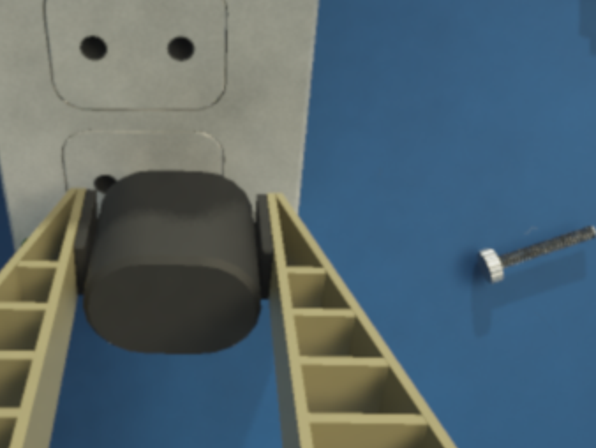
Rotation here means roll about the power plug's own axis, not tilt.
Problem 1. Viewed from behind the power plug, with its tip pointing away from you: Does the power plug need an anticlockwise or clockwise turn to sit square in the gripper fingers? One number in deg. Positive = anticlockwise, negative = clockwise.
0
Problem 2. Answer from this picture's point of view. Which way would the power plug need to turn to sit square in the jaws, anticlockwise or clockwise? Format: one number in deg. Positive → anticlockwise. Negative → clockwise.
0
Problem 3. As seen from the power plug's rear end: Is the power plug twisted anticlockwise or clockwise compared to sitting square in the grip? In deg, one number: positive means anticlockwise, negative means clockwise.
0
